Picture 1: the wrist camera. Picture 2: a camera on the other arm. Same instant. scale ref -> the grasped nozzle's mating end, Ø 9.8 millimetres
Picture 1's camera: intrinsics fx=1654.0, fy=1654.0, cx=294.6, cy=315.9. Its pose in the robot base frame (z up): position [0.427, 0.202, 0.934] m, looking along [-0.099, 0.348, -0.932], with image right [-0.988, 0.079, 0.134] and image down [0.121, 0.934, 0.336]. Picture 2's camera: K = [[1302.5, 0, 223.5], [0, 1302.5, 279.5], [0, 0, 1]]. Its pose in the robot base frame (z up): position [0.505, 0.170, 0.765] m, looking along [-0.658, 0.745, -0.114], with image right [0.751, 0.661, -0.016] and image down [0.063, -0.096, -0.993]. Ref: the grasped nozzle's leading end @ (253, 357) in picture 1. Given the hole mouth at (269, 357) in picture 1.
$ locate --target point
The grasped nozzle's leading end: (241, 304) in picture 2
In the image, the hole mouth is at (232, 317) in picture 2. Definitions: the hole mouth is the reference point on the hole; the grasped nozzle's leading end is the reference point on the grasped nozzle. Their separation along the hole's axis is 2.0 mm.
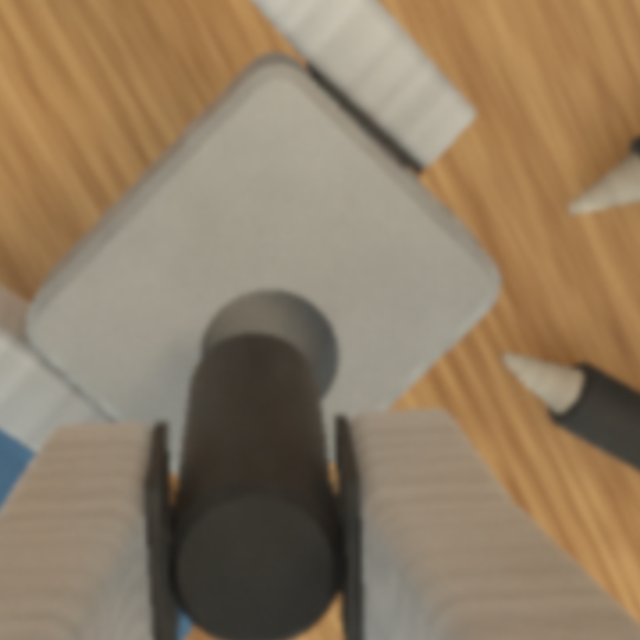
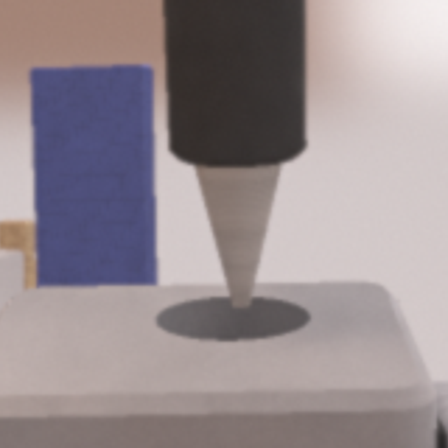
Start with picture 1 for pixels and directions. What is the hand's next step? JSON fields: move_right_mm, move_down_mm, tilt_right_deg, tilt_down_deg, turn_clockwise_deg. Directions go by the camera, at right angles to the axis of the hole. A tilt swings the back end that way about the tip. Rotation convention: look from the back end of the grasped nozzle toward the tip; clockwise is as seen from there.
{"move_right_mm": 2.0, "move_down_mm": 0.6, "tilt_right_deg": 0, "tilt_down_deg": 0, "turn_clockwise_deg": 0}
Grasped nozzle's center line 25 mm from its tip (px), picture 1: (254, 415)
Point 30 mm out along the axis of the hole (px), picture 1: (274, 430)
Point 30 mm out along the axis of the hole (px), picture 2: (226, 44)
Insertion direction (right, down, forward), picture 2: [0.02, 0.97, 0.26]
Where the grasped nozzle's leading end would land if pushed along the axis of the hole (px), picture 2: (241, 321)
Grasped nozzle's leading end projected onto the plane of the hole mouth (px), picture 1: (253, 352)

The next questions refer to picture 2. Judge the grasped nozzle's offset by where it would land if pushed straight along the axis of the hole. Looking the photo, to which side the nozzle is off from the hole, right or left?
Right

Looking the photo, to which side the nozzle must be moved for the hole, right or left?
Left
